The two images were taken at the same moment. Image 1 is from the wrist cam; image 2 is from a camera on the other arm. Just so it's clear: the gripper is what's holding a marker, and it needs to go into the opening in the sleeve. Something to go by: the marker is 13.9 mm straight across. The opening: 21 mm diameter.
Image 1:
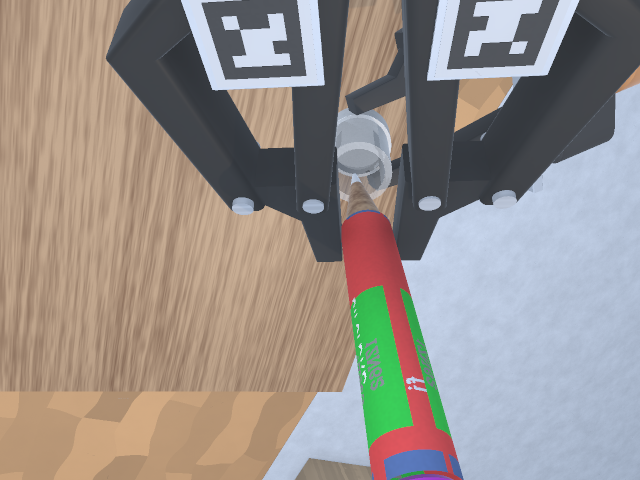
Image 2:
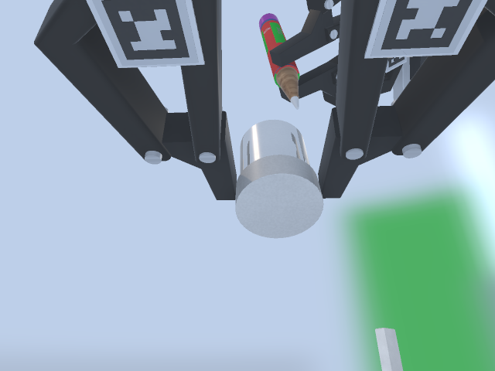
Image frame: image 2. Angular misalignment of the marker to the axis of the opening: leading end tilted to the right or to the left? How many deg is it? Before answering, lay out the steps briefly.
Leading end at (297, 108)
50 mm back along its center line: (281, 62)
If it were straight, that would be at (287, 68)
The difference has a component of 4.3 px to the left
At about 1.74 px/mm, that's 4.3 / 1.74 = 2.5 mm
Its tail end leans asin(2.5 / 50) = 3° that way, so its leading end points to the right
Answer: Right, 3°
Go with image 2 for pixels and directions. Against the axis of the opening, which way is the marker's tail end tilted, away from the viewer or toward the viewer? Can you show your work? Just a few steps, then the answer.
Leading end at (297, 108)
50 mm back along its center line: (281, 62)
If it were straight, that would be at (287, 68)
The difference has a component of 7.6 px toward the viewer
At about 1.67 px/mm, that's 7.6 / 1.67 = 4.6 mm
Its tail end leans asin(4.6 / 50) = 5° that way, so its leading end points away from the viewer
Answer: Toward
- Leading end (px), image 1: (354, 175)
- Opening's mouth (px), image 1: (358, 173)
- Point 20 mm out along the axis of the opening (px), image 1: (358, 198)
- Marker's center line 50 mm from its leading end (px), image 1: (375, 275)
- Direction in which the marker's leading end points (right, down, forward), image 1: [-0.04, -0.59, 0.80]
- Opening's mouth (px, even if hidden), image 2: (272, 148)
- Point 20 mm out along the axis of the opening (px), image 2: (269, 124)
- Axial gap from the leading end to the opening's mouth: 30.1 mm
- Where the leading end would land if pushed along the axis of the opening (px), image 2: (306, 142)
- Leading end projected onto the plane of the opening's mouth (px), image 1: (354, 139)
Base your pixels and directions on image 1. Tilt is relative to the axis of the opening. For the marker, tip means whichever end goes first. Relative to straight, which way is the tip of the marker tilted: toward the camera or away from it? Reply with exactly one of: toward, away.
toward
